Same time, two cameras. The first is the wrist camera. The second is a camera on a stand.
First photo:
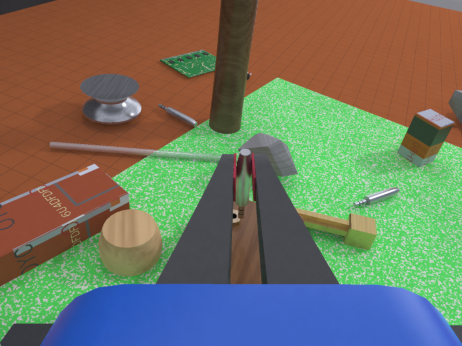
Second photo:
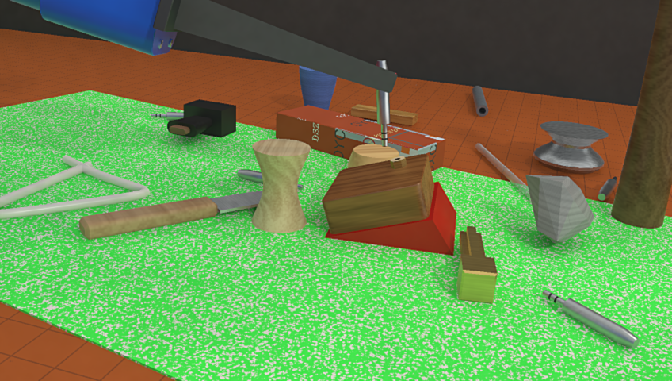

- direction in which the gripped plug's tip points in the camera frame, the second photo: [0.06, 0.96, 0.28]
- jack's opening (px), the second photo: (397, 158)
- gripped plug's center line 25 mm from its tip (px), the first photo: (242, 187)
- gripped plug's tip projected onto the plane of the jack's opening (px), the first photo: (240, 225)
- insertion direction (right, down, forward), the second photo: [0.25, 0.93, 0.29]
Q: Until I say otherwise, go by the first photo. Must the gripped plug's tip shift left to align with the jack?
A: yes
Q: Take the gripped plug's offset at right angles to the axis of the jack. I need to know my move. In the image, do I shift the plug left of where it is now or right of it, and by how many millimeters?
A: Left of it, 4.1 mm
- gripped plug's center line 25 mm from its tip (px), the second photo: (383, 104)
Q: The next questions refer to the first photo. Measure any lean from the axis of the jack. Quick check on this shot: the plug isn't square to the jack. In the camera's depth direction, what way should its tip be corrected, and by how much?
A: Away from the camera, 11°
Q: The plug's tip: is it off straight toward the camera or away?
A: Toward, by 11°.
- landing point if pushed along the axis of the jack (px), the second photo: (388, 163)
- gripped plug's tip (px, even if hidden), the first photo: (240, 217)
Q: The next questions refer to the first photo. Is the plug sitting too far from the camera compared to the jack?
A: No
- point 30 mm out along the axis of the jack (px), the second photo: (386, 111)
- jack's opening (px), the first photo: (233, 216)
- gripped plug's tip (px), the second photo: (384, 146)
